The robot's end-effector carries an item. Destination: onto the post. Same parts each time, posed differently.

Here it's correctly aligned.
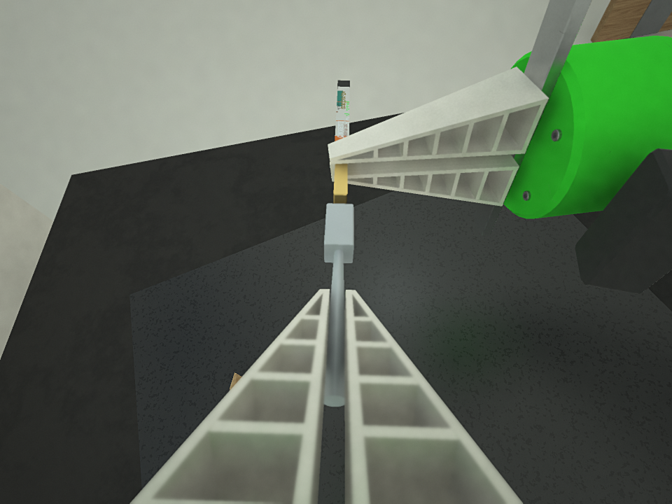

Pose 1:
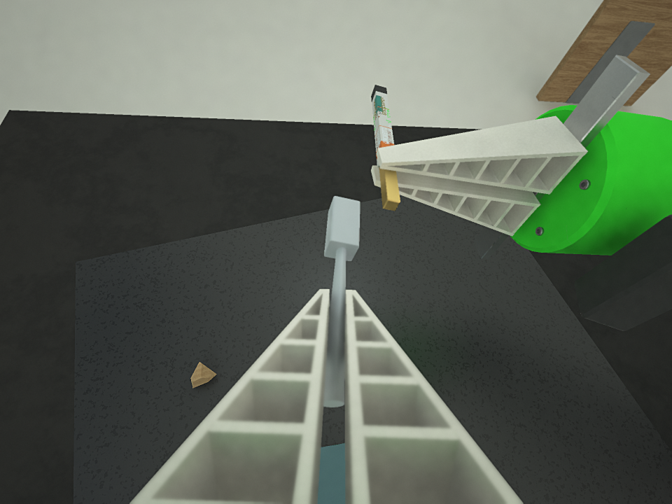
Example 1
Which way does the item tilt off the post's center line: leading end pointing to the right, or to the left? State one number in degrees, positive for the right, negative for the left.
2

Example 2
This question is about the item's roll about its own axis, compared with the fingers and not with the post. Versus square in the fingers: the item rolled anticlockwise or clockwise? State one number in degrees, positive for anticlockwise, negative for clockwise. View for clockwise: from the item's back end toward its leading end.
-13

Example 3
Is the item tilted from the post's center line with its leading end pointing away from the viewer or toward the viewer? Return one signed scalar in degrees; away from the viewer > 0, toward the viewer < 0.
-5

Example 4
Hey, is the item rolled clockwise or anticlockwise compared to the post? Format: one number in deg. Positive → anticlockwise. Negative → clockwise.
1
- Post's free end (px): [391, 205]
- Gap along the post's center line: 0.86 cm

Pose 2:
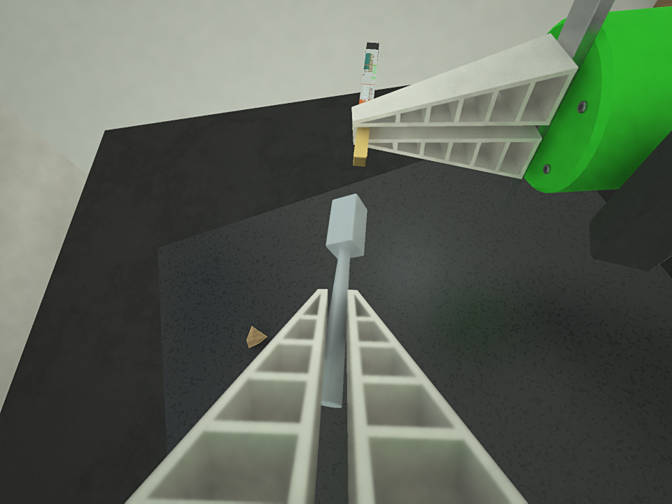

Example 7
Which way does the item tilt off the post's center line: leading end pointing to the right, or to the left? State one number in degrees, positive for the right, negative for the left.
-1

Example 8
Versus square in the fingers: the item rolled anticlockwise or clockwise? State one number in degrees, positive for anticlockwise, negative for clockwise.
29

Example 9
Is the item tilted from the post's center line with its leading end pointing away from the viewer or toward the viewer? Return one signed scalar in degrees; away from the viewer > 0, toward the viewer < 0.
-2

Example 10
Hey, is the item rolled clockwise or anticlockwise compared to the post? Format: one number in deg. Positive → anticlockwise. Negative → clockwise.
28
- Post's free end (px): [359, 161]
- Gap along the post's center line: 2.78 cm

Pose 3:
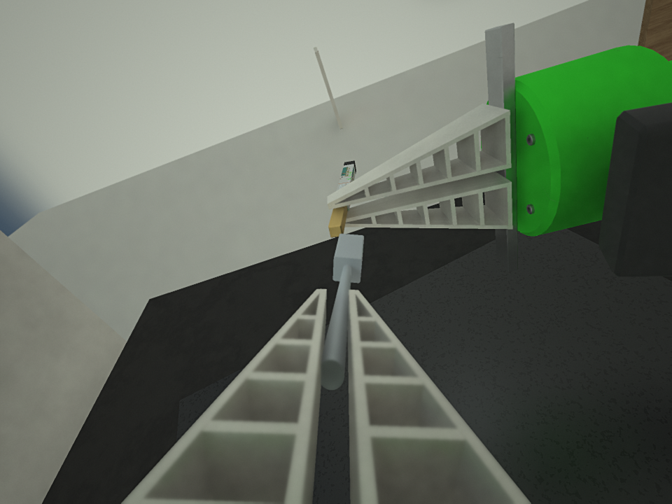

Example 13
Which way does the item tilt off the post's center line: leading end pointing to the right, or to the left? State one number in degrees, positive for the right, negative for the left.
1

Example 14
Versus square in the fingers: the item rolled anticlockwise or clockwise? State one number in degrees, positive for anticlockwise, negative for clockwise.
-1

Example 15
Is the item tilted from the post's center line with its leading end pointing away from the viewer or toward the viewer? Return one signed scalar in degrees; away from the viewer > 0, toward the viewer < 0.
3

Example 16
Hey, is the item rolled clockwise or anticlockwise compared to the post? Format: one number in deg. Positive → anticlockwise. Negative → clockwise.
-13
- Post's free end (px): [335, 231]
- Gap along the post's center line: 0.62 cm

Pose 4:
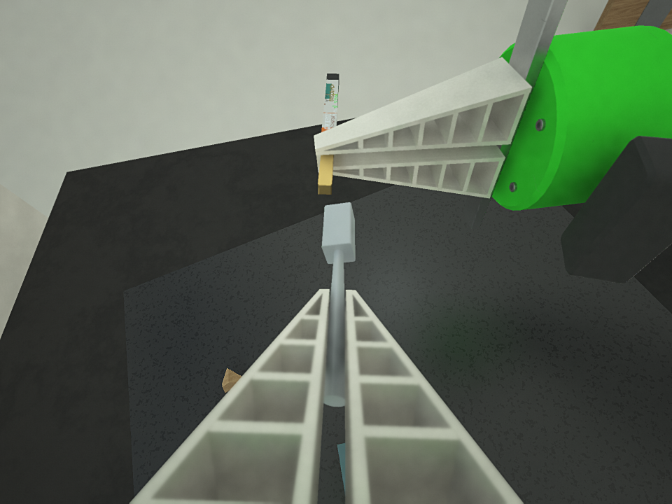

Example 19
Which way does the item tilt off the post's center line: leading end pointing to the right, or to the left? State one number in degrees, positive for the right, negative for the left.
0

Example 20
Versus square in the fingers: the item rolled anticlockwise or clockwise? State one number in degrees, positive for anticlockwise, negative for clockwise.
12

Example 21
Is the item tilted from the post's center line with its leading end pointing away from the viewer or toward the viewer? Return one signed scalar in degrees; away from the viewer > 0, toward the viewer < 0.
0

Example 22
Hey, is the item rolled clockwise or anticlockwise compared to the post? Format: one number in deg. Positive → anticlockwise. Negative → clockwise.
12
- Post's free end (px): [324, 189]
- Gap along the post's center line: 1.17 cm

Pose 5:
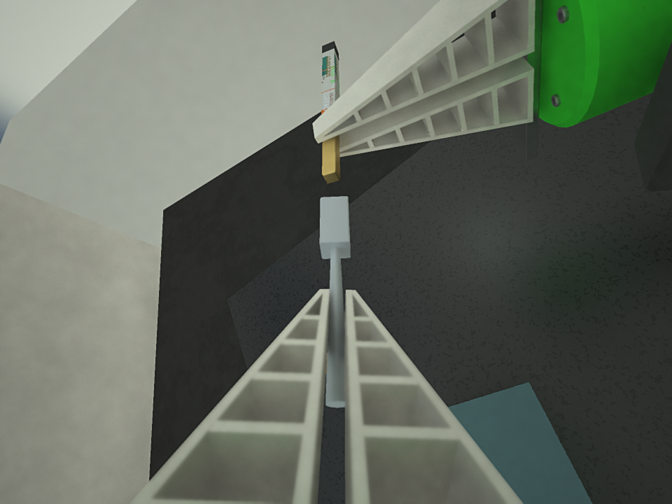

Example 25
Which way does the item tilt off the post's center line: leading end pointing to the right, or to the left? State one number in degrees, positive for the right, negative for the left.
0

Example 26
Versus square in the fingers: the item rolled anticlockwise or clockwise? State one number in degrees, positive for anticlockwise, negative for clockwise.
3

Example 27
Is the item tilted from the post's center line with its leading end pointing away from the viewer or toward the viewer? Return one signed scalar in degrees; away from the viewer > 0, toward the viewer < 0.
0

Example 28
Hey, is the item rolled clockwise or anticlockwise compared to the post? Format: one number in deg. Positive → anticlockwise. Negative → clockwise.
-18
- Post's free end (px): [331, 178]
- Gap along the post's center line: 1.26 cm

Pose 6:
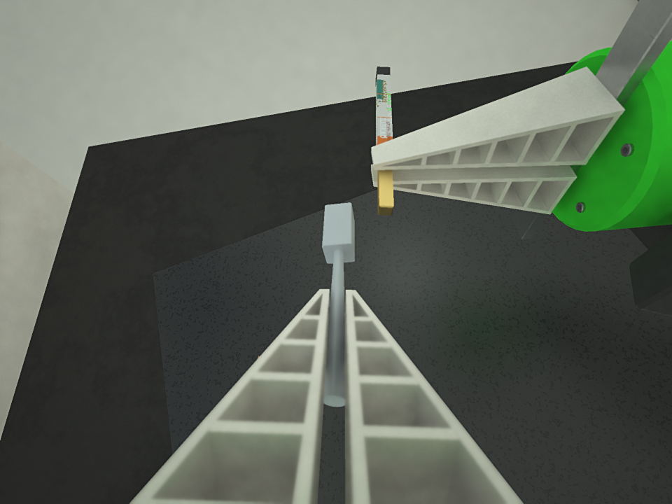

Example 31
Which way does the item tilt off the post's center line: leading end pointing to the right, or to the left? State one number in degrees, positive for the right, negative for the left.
-2

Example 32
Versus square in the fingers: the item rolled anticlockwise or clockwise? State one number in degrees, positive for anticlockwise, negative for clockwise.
10

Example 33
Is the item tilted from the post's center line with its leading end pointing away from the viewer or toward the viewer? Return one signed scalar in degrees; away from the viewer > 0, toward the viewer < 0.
6

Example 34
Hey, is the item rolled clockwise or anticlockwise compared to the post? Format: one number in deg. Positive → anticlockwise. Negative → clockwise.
10
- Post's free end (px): [385, 211]
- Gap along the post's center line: 0.09 cm
